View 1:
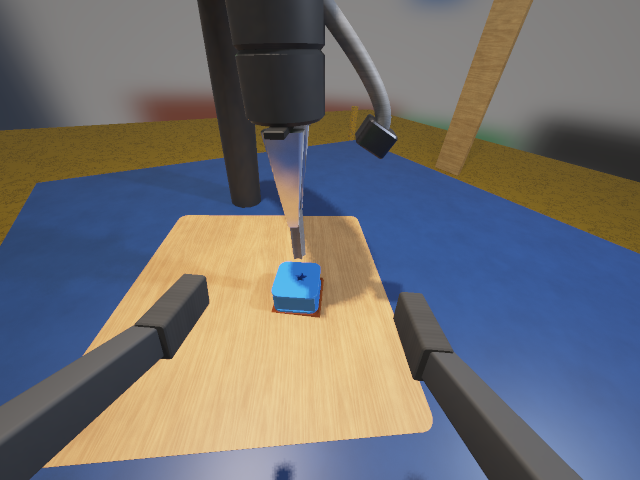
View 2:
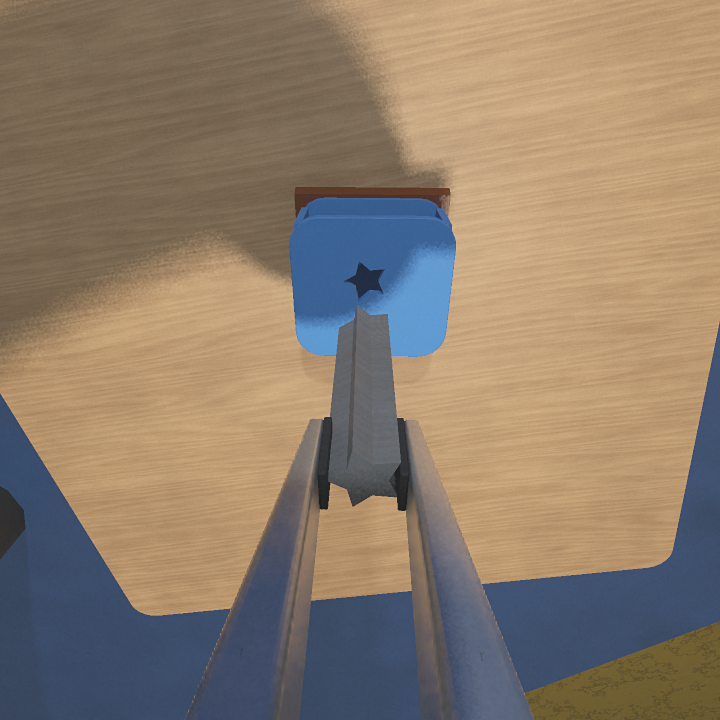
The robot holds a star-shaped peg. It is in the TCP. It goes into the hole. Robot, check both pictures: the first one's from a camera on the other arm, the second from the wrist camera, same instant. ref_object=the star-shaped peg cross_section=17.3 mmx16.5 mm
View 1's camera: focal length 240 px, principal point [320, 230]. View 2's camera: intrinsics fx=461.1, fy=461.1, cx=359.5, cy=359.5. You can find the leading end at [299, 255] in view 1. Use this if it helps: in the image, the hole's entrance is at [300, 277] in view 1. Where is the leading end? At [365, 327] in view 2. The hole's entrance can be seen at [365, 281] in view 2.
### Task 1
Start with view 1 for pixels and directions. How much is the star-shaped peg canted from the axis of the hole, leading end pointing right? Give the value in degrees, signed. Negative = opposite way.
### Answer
1
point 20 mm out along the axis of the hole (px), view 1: [300, 266]
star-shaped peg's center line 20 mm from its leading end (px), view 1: [297, 243]
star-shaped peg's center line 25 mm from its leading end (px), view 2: [365, 367]
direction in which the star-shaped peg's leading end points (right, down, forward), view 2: [0.01, -0.54, 0.84]
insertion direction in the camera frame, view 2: [0.01, -0.53, 0.85]
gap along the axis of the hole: 40.4 mm
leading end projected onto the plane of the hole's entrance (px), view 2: [365, 282]
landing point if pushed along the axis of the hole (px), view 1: [300, 277]

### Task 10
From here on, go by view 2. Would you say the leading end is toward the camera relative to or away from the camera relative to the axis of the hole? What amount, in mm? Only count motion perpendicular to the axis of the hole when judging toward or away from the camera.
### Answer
0.2 mm away
